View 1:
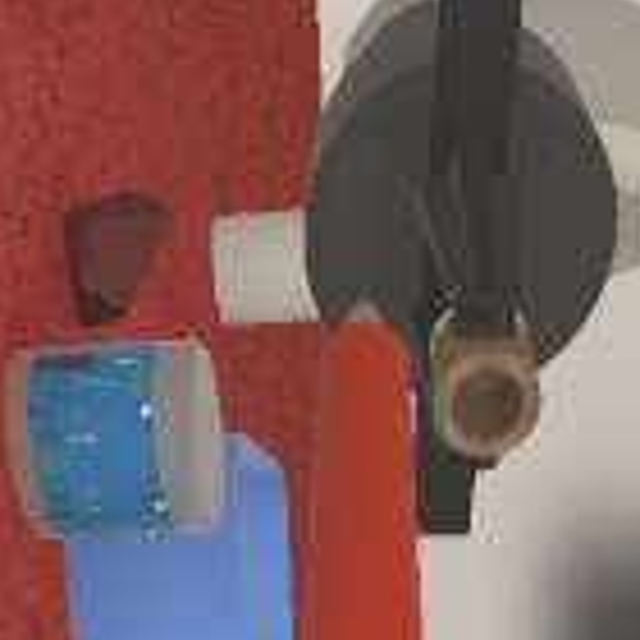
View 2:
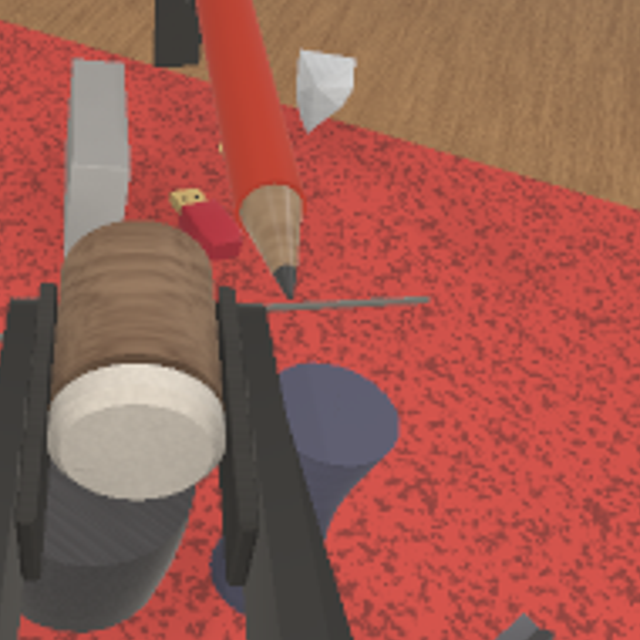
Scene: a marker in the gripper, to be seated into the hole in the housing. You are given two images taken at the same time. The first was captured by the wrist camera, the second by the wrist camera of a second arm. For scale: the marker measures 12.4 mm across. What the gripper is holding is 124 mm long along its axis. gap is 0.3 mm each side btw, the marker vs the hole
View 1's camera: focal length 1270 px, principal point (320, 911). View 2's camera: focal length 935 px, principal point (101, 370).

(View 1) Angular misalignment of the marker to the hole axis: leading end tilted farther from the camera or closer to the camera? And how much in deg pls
closer, 3°

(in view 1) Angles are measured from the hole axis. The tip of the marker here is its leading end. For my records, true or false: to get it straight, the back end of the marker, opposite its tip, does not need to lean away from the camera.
True

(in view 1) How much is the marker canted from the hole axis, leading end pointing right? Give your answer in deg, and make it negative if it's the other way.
0

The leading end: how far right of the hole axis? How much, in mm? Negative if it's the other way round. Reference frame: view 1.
-18.5

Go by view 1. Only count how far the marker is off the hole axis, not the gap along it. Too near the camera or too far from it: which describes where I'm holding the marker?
Too near the camera.

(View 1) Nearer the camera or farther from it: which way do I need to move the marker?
Farther from it.
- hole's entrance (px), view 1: (487, 405)
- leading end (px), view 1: (364, 300)
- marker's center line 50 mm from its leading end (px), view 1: (363, 468)
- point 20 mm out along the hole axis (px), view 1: (494, 457)
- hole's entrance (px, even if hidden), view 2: (136, 280)
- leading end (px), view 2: (290, 296)
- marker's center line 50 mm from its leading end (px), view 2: (249, 118)
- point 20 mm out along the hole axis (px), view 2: (136, 183)
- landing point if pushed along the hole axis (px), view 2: (307, 404)
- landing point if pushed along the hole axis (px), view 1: (365, 250)
